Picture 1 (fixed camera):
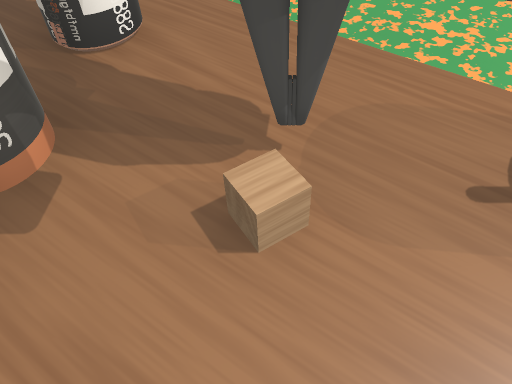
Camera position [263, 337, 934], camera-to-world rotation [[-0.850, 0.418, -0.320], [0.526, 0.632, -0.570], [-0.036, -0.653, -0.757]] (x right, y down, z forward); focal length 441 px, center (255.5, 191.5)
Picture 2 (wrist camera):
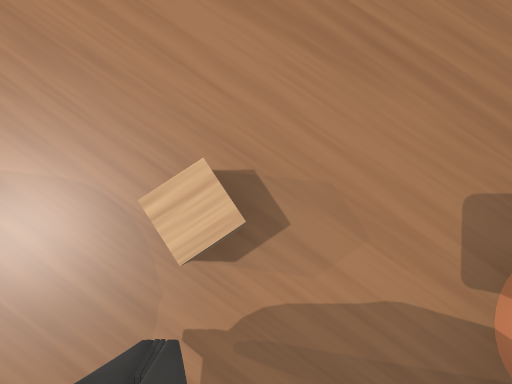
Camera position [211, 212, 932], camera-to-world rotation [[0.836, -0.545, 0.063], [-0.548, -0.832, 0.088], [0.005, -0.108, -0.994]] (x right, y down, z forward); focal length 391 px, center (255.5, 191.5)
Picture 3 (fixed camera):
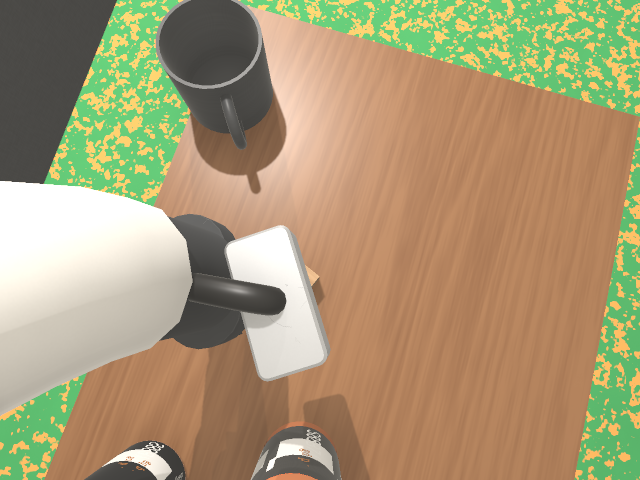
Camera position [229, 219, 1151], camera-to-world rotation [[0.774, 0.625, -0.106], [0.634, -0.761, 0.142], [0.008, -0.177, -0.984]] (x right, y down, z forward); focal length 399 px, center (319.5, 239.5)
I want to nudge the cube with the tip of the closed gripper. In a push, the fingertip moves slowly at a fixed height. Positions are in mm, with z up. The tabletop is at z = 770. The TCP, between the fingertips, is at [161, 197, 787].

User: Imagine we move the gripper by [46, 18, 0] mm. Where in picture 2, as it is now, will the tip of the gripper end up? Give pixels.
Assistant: [241, 231]

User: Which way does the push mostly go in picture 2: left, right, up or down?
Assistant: up

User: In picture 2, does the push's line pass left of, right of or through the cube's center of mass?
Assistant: Right of it

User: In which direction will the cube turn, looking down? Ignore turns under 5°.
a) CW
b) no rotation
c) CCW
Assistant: c
